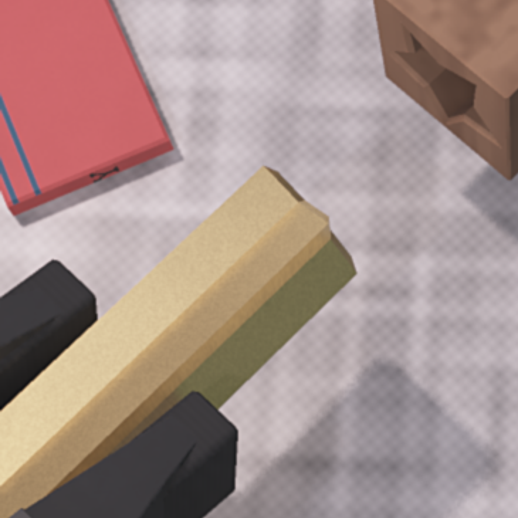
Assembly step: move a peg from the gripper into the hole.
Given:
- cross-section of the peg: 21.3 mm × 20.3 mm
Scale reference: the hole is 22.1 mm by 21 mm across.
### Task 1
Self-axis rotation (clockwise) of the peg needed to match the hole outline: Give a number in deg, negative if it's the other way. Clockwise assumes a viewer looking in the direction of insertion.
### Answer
0
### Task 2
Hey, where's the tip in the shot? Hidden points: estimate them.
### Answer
(309, 213)
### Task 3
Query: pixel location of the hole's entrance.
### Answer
(441, 86)
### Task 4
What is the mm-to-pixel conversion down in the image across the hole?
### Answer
6.7
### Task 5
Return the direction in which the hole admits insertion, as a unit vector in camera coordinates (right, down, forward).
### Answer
[0.68, -0.69, 0.24]
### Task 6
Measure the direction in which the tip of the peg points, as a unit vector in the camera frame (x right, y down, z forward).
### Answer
[0.68, -0.69, 0.24]
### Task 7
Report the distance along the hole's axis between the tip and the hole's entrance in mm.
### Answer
28 mm
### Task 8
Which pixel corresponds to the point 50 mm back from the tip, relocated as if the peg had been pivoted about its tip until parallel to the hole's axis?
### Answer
(56, 455)
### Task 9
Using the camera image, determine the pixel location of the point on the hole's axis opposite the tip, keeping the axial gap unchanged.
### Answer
(309, 213)
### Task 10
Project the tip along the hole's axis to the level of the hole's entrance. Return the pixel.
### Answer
(441, 86)
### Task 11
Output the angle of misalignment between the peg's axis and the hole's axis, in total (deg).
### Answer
0 deg
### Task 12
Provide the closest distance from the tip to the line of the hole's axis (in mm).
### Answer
0 mm
